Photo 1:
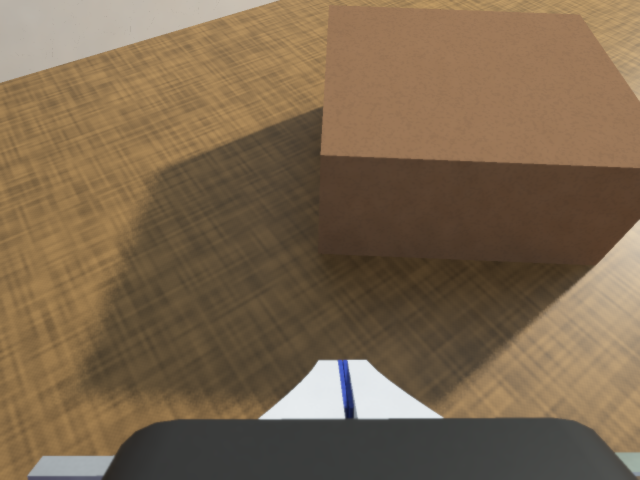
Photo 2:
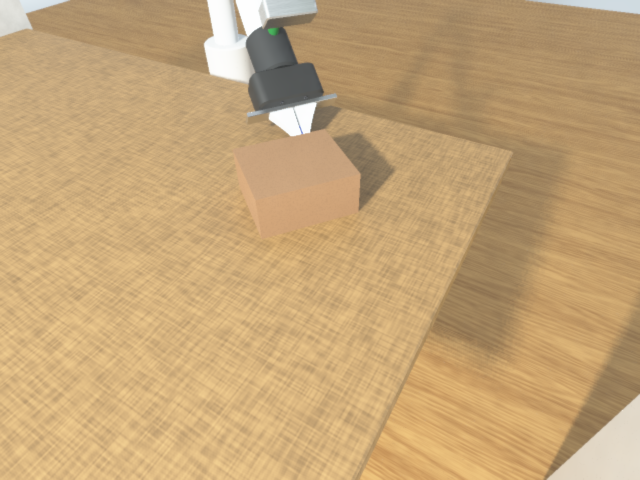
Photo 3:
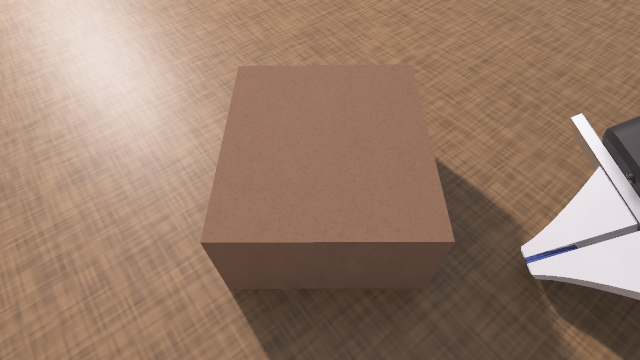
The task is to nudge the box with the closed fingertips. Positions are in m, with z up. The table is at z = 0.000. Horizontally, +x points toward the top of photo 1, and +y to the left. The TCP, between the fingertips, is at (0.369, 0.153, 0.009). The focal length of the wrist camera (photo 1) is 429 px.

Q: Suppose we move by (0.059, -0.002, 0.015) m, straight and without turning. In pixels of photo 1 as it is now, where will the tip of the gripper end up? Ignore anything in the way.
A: (344, 200)

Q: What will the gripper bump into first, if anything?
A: The box

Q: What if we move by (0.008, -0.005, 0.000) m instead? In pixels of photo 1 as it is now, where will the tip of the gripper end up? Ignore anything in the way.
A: (355, 344)
